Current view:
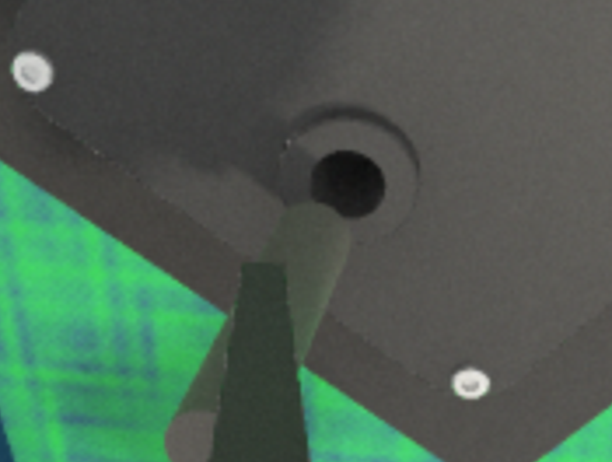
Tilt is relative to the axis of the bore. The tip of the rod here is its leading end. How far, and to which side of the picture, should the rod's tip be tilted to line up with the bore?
5° to the left

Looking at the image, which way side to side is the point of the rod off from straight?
Right

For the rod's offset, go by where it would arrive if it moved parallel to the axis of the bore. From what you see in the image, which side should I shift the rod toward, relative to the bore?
The right

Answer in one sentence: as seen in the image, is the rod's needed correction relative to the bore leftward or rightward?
Its needed correction is rightward.

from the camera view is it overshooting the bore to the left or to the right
to the left

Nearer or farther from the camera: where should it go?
nearer

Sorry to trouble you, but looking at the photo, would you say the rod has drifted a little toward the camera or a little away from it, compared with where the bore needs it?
away
